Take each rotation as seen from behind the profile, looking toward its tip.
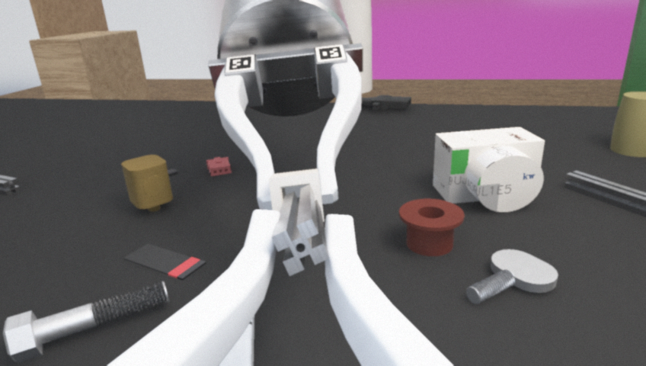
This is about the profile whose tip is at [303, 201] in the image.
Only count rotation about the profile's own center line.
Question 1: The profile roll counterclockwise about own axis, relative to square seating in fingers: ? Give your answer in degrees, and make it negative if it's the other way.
28
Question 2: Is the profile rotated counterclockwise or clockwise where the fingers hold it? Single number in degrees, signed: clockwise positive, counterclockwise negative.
-28
